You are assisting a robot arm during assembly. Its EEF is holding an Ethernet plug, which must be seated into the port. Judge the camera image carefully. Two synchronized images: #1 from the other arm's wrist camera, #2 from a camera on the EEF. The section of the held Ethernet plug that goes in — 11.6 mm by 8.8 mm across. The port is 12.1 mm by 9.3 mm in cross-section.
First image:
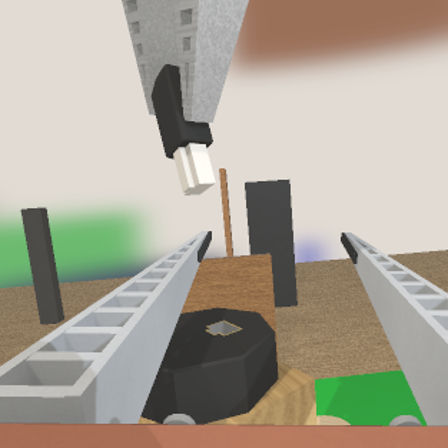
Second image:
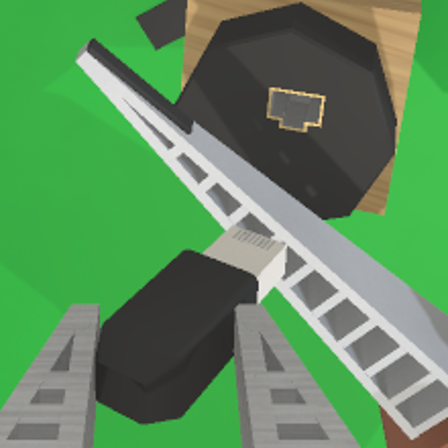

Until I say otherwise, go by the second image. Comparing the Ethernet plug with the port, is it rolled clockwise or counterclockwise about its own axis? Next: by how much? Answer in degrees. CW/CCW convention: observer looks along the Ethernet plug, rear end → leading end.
3.2° counterclockwise

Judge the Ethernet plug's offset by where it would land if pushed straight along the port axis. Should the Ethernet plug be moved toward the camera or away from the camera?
toward the camera

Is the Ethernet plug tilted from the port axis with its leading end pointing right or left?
Right

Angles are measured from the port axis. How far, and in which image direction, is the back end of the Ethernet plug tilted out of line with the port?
18.3° to the left
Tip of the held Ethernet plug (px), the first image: (199, 189)
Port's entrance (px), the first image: (223, 327)
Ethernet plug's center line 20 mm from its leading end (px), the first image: (186, 137)
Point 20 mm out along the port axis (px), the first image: (219, 277)
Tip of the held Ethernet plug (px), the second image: (258, 248)
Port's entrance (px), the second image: (295, 107)
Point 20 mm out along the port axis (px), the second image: (284, 145)
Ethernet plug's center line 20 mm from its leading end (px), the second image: (205, 303)
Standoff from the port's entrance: 54 mm
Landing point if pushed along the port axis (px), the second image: (293, 123)
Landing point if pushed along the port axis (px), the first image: (213, 331)

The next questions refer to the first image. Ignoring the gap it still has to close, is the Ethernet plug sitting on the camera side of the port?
Yes

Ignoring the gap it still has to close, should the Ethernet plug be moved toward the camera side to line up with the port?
No

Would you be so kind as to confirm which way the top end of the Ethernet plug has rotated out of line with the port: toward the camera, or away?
Away

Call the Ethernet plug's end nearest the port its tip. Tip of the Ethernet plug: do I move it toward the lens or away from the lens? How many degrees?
Away from the lens, 16.3°
